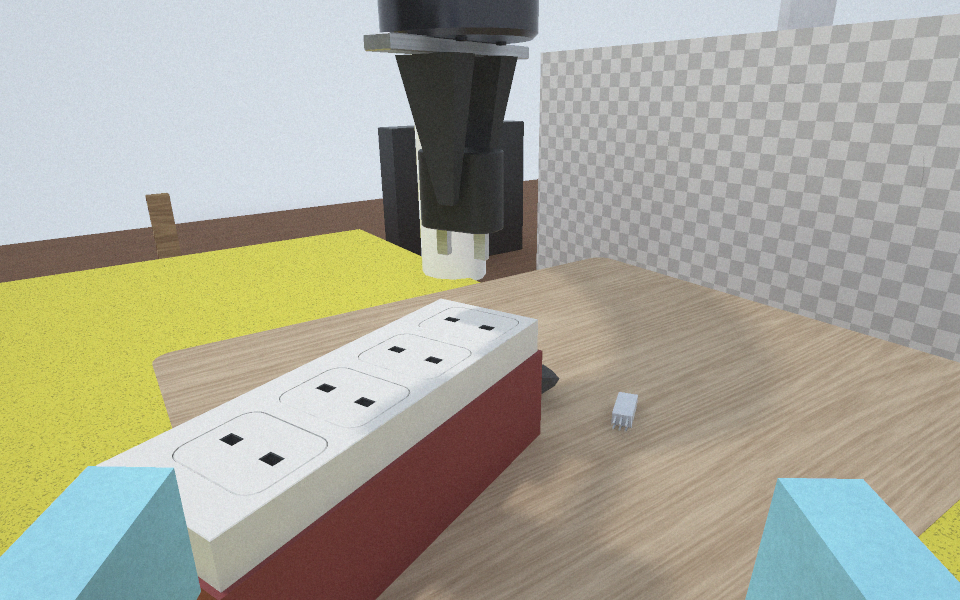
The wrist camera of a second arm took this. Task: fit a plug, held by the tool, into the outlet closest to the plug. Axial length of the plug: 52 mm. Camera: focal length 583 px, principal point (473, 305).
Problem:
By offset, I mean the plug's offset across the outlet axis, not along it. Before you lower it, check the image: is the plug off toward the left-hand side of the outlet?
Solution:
Yes
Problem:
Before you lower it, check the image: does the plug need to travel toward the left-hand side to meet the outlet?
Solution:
No
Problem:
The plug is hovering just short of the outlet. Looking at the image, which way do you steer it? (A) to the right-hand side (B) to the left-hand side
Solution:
A
